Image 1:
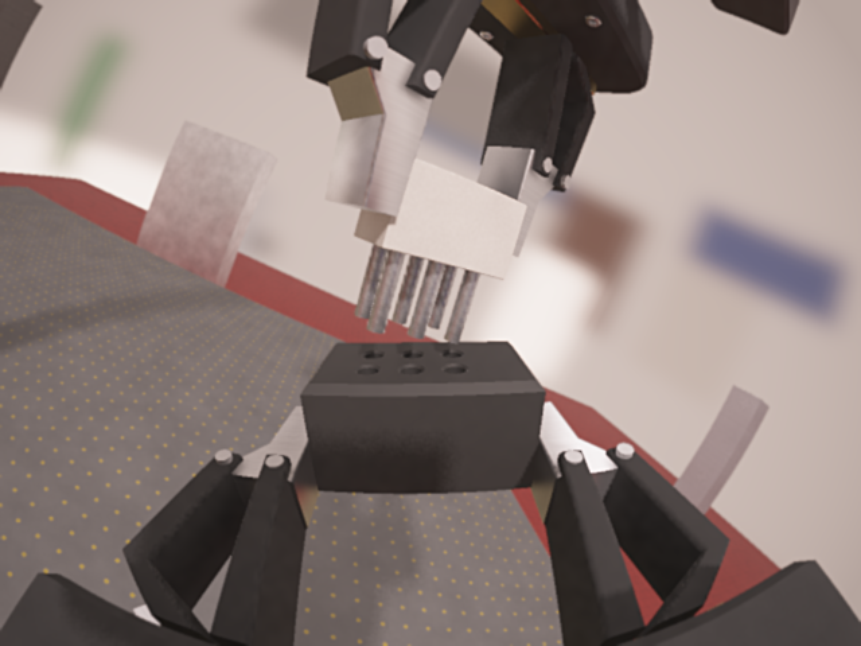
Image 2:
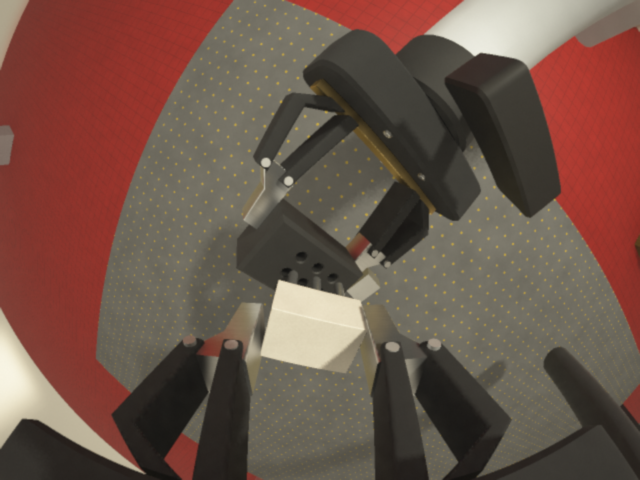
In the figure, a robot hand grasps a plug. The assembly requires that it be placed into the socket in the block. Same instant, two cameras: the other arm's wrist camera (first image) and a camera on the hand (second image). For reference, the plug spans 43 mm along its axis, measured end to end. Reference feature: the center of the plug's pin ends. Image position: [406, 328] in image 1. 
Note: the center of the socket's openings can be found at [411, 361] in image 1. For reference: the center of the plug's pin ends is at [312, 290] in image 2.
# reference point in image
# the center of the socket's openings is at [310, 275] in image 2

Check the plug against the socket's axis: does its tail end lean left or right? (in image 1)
Right

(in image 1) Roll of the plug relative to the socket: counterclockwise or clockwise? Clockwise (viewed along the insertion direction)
Counterclockwise

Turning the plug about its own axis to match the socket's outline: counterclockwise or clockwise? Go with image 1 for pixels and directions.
Clockwise

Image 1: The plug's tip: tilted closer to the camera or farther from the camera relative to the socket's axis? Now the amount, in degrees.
Closer, 1°

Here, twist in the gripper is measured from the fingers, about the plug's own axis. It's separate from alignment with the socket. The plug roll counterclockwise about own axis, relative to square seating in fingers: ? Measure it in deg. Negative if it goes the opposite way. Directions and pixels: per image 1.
-15

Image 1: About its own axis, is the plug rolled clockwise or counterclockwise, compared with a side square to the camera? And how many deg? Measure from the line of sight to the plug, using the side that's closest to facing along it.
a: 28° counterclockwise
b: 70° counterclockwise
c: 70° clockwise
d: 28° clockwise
a

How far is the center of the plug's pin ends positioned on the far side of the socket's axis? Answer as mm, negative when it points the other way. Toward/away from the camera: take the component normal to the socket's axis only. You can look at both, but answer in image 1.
2
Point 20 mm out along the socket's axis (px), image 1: [410, 292]
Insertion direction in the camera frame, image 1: [0.01, 0.96, 0.26]
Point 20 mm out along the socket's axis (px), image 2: [319, 299]
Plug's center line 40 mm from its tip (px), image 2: [312, 339]
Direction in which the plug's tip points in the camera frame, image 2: [-0.02, -0.33, 0.95]
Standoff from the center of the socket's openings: 9 mm
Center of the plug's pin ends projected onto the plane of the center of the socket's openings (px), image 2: [309, 280]
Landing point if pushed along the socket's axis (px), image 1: [407, 358]
